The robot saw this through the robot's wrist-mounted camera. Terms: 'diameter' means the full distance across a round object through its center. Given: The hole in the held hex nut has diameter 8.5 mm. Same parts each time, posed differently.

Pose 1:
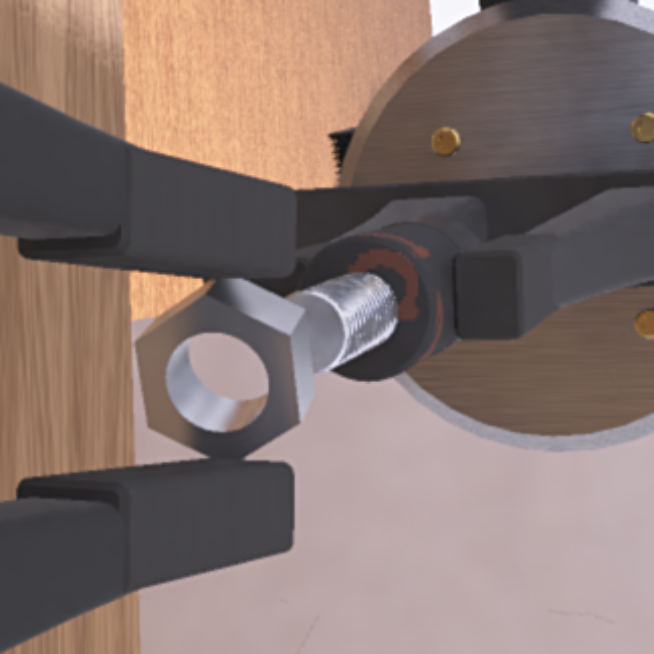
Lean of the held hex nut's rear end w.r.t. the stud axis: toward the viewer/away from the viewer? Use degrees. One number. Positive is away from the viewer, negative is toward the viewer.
-4

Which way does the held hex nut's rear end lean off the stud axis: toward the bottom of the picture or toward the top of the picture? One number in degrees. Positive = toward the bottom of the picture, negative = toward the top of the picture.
+13

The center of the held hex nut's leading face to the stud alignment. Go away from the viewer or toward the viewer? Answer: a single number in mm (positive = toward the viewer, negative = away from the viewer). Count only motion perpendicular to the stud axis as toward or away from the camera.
+2.0
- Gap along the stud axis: 11.8 mm

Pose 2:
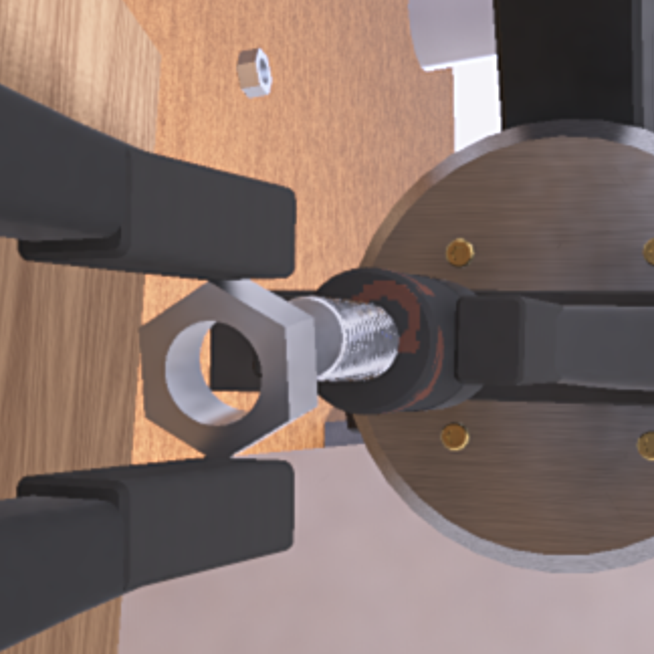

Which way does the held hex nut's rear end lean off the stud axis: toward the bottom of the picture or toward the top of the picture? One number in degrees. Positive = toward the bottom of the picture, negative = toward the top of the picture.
+8

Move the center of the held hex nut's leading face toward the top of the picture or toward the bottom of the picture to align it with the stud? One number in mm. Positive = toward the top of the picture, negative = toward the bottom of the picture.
+2.1

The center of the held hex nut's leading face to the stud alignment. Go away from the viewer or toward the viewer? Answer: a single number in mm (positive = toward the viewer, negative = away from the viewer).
+1.4
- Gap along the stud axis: 10.6 mm
